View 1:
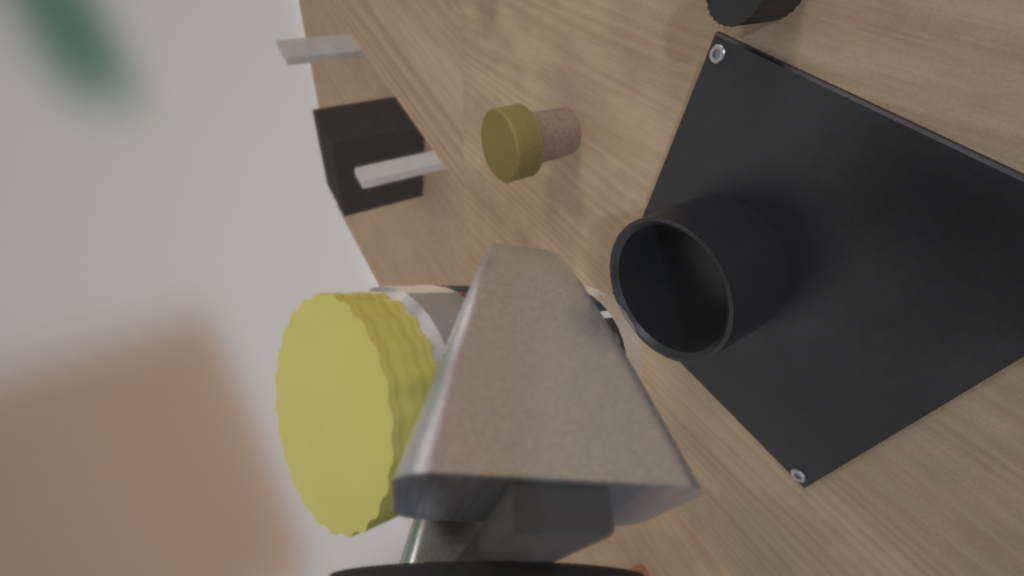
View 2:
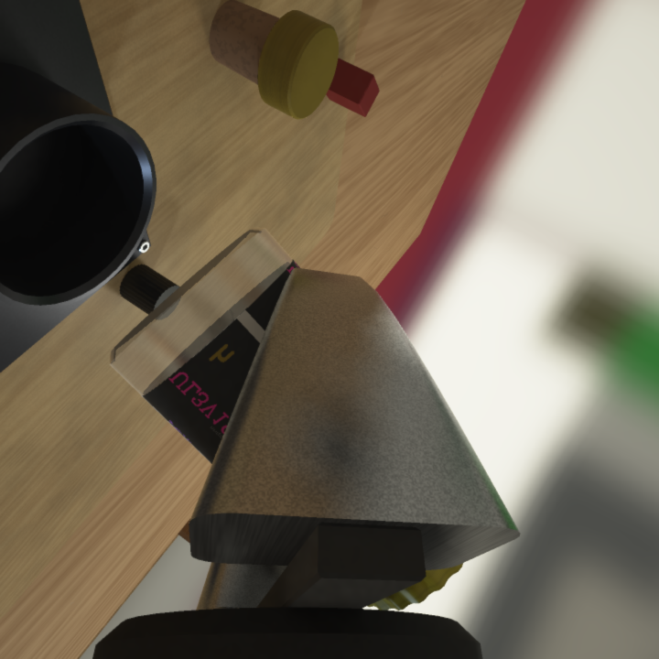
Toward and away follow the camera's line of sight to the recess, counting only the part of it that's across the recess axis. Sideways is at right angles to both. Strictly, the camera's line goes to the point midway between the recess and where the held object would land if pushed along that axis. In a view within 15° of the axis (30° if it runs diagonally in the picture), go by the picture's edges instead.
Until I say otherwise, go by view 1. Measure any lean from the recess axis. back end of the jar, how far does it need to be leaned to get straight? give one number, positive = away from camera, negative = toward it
+27°
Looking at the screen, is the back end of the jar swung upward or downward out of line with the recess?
upward
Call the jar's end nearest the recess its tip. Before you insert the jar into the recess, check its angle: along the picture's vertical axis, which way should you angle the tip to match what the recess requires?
Up
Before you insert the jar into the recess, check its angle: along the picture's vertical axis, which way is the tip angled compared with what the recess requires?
Down
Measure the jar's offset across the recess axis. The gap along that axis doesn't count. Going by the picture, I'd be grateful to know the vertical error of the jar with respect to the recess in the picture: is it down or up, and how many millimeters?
Down, 7.0 mm
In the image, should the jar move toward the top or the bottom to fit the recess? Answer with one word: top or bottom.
top
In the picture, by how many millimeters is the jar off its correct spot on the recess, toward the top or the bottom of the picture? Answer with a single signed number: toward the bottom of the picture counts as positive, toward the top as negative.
+7.0 mm
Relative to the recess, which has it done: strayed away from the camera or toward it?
away
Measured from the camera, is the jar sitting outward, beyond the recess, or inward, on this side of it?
Outward
